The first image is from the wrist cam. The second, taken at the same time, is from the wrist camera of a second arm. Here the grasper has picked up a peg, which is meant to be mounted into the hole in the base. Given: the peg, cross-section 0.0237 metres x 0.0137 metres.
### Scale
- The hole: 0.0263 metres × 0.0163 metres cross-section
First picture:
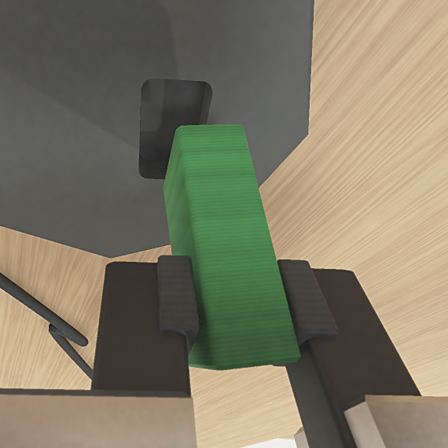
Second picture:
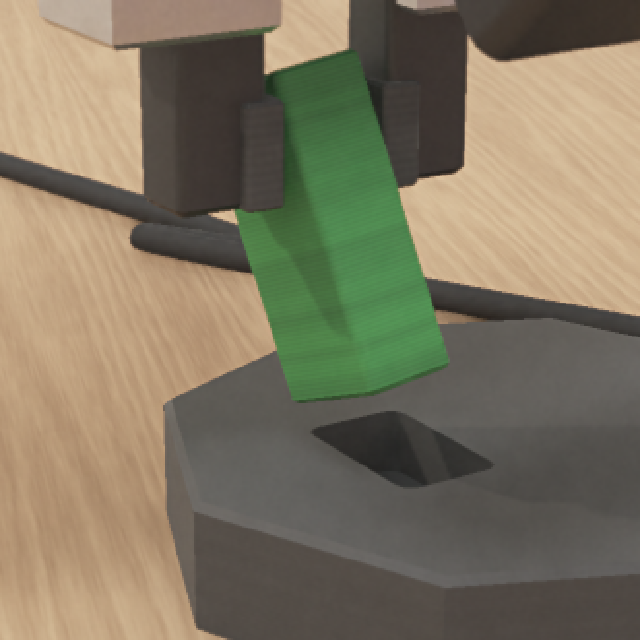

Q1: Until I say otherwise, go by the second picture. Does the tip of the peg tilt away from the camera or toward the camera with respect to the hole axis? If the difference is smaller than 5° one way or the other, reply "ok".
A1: Toward
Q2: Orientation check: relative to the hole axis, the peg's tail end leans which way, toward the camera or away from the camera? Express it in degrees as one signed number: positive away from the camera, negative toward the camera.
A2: 14
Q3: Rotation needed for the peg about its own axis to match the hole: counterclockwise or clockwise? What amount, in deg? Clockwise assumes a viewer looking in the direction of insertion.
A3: 0°
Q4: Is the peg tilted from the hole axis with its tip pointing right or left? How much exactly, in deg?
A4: Right, 18°
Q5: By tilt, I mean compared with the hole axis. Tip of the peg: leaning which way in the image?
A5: Right
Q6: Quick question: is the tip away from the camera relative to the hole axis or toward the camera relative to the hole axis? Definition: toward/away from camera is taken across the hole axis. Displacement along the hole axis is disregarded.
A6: Toward
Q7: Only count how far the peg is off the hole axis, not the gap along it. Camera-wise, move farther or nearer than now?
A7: Farther
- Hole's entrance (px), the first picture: [171, 136]
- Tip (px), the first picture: [197, 159]
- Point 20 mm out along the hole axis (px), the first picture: [176, 184]
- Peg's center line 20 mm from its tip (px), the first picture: [211, 240]
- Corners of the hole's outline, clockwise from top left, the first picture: [141, 77], [214, 81], [195, 180], [138, 178]
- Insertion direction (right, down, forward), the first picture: [0.00, -0.75, 0.66]
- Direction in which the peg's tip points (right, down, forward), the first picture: [-0.10, -0.94, 0.32]
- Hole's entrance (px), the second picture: [400, 447]
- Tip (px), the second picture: [370, 386]
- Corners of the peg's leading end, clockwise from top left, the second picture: [297, 404], [367, 378], [447, 367], [374, 395]
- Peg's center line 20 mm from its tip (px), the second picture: [328, 248]
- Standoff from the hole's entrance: 10.5 mm
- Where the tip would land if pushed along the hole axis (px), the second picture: [369, 455]
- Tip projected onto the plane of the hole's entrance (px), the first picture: [193, 136]
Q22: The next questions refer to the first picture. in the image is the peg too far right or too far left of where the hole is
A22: too far right
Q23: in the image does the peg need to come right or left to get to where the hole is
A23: left
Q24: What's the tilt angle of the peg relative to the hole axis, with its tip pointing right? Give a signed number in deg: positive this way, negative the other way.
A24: -1
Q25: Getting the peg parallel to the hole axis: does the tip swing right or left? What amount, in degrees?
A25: Right, 1°
